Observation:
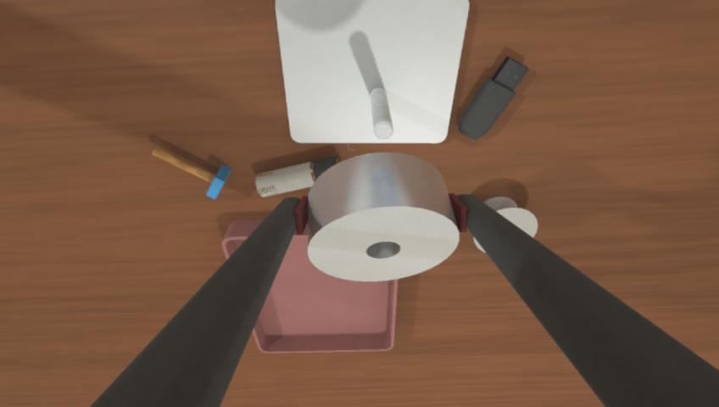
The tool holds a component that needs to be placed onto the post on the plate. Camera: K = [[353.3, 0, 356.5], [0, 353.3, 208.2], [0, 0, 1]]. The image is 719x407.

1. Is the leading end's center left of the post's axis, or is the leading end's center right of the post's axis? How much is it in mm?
5.3 mm left
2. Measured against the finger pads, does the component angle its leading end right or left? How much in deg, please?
4° left
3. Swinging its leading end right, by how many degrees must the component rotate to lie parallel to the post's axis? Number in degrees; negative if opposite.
1
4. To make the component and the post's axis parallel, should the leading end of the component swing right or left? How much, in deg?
1° right
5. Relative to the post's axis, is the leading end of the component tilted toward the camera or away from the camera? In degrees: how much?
18° toward
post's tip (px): (383, 131)
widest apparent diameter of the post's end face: 16 px
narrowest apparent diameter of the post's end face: 14 px
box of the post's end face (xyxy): [375, 124, 391, 138]
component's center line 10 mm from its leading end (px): (380, 226)
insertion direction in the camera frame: [0.00, -0.61, 0.79]
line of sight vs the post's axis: 25°
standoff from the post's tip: 46.8 mm
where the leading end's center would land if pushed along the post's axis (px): (371, 134)
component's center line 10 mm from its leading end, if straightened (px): (378, 220)
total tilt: 18°
